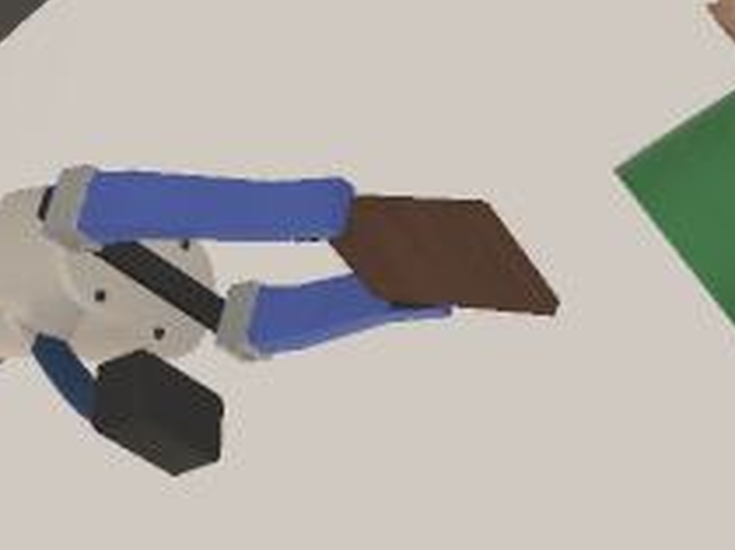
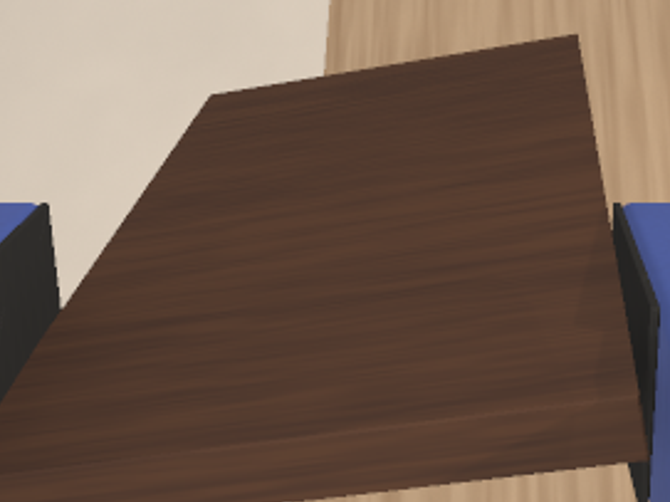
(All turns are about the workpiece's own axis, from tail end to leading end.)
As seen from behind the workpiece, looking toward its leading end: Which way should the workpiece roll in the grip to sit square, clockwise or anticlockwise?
Clockwise

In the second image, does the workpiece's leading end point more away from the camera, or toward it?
Away
